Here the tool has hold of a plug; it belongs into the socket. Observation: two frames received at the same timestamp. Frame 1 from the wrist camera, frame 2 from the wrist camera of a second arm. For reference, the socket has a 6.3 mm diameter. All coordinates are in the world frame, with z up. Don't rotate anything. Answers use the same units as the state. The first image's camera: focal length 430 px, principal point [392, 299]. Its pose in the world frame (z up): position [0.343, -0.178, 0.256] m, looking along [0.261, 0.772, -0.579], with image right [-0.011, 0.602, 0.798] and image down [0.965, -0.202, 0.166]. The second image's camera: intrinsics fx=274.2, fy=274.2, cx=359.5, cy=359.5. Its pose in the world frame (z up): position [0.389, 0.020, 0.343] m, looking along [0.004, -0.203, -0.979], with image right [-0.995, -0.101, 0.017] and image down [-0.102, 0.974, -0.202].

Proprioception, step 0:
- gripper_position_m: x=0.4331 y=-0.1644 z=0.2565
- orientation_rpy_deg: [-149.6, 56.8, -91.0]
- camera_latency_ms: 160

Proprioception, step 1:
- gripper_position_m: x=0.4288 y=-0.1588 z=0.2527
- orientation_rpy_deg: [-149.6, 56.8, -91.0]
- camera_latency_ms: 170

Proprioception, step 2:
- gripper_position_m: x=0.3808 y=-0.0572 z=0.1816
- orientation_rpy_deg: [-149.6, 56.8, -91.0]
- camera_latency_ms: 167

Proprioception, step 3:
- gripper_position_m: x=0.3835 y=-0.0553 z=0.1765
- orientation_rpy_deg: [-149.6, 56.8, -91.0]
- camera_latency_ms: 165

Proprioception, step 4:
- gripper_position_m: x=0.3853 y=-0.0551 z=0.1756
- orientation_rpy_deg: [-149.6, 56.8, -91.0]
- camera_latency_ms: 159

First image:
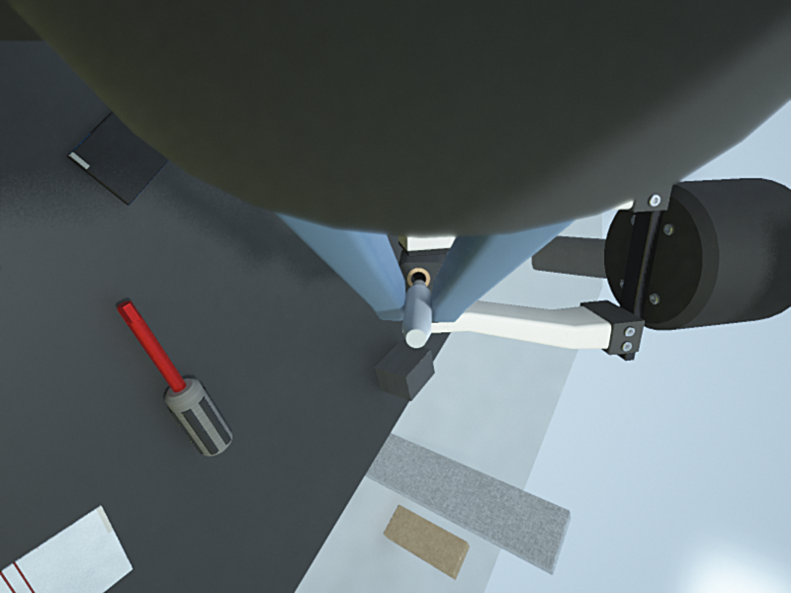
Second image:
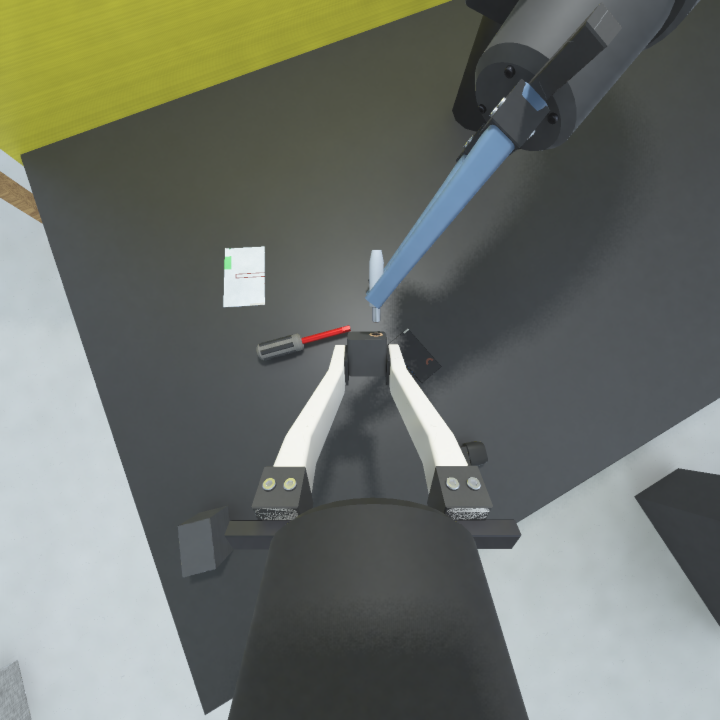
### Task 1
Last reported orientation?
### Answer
[-149.6, 56.8, -91.0]
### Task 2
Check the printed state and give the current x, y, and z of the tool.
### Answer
x=0.3853 y=-0.0551 z=0.1756
